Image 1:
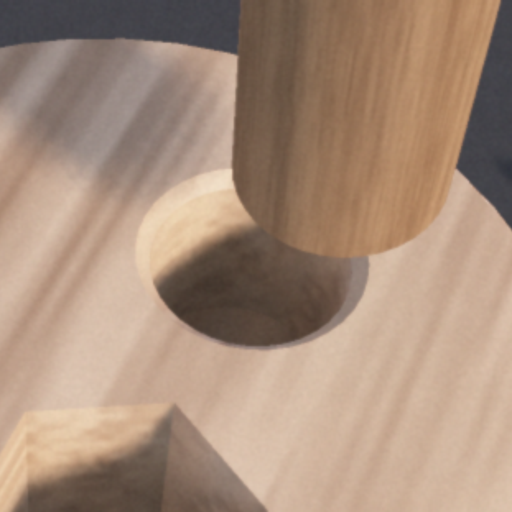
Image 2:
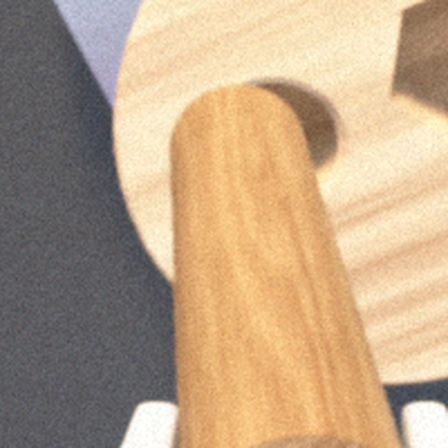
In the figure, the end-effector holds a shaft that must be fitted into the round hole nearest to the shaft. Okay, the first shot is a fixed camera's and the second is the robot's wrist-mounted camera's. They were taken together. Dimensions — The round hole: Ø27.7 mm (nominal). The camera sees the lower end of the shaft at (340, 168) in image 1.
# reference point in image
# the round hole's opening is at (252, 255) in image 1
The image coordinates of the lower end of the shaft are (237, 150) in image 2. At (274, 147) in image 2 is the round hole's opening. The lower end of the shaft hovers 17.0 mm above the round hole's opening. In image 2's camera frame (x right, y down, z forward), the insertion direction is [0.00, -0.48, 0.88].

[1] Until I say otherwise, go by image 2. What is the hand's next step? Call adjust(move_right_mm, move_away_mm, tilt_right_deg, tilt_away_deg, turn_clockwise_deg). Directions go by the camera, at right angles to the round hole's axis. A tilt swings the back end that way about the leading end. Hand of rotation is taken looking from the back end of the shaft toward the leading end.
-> adjust(7.7, 5.1, -5, 1, 0)
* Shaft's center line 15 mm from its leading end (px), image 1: (353, 88)
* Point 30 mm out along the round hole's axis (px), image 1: (280, 95)
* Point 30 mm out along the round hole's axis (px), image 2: (272, 201)
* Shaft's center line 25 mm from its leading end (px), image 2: (245, 197)
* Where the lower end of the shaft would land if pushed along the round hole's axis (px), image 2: (240, 122)
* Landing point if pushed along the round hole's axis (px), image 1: (319, 253)
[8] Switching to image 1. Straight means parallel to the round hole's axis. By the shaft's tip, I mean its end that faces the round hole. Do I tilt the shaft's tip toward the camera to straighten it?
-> Yes.
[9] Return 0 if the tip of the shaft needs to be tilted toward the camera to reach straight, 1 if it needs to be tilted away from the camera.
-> 0
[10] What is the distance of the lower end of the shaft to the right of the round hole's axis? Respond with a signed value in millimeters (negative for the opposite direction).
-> 9
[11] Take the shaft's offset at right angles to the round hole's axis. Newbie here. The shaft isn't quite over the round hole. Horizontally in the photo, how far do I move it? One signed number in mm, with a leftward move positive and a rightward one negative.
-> +9 mm
